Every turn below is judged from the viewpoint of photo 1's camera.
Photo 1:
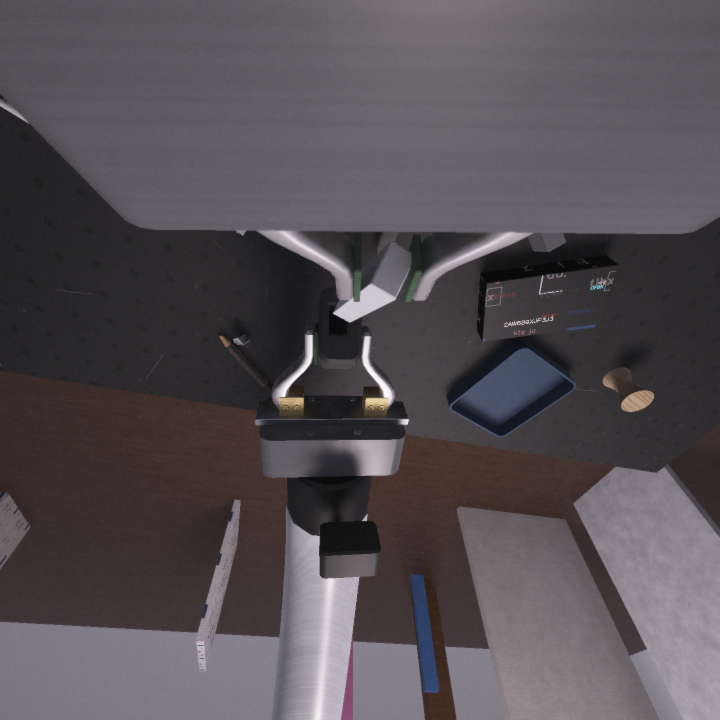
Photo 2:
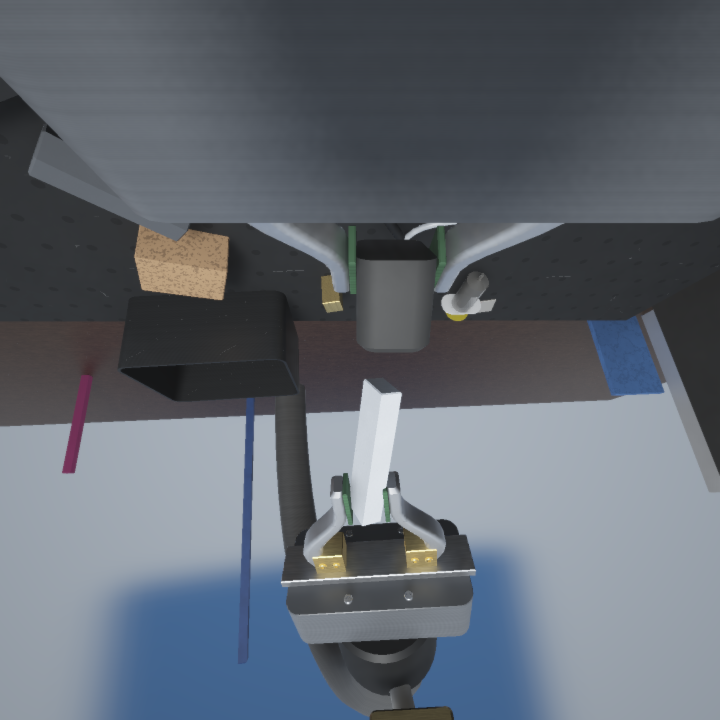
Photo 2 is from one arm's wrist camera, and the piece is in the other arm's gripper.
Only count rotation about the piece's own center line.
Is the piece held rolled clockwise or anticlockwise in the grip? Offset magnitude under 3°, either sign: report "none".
clockwise

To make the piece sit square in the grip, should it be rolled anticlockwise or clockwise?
anticlockwise
